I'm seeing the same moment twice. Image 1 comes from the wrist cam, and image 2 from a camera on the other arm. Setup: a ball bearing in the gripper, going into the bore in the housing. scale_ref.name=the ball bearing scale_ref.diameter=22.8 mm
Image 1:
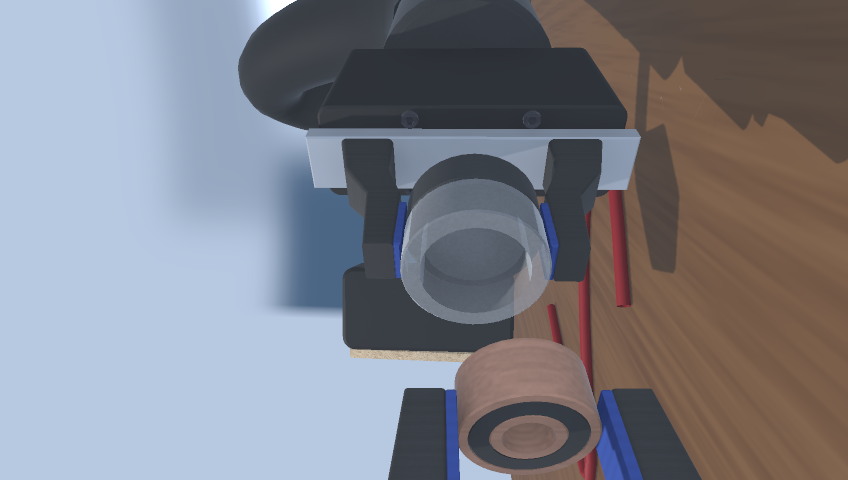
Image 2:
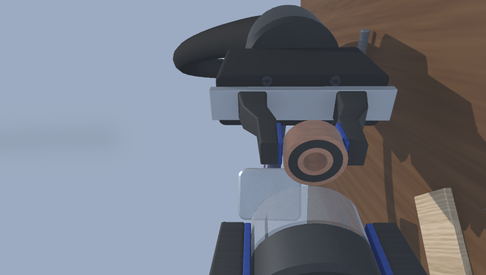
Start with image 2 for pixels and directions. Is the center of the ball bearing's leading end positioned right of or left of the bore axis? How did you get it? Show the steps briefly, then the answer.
Leading end at [315, 162], bore at [303, 223]
Gap along the axis ≈ 24.1 mm
Pushed straight in, it lands at [329, 214]
Its miss has a component of 27.2 px right
Scale that way ≈ 3.45 px/mm
Offset = 27.2 / 3.45 = 7.9 mm
So: Right
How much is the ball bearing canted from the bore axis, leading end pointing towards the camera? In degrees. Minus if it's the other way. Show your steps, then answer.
Leading end at [315, 162]
10 mm back along its center line: [311, 145]
If it were straight, that would be at [310, 145]
The difference has a component of 0.4 px away from the camera
At about 2.06 px/mm, that's 0.4 / 2.06 = 0.2 mm
Its back end leans asin(0.2 / 10) = 1° that way, so its leading end points towards the camera
So: 1
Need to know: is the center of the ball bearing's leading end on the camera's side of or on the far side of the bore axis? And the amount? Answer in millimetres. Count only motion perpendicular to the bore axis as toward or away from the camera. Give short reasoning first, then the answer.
Image 2: leading end at [315, 162], bore at [303, 223]
Image 1: leading end at [519, 382], bore at [475, 273]
Let g be the gap along the axis, d the offset away from image 2's camera, and s the offset to the right in image 2
s ≈ 7.9 mm
In image 2 it looks 20.4 mm out along the axis: 0.78 g - 0.62 d + 0.03 s = 20.4
In image 1 it looks 6.7 mm across the axis (right is positive): 0.33 d + 0.95 s = 6.7
Solving: g = 23.9 mm, d = -2.4 mm
So: Camera's side, 2.4 mm
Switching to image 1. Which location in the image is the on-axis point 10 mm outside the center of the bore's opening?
[477, 307]
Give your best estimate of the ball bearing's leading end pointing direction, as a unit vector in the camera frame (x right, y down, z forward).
[0.01, -0.61, 0.79]
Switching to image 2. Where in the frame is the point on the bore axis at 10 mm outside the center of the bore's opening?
[299, 198]
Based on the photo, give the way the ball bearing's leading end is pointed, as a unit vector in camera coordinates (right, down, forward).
[-0.06, 0.56, -0.83]
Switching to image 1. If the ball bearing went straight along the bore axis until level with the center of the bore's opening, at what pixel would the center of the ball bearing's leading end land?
[507, 288]
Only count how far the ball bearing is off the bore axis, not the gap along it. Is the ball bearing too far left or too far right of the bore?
right
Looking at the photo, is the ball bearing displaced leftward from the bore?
No
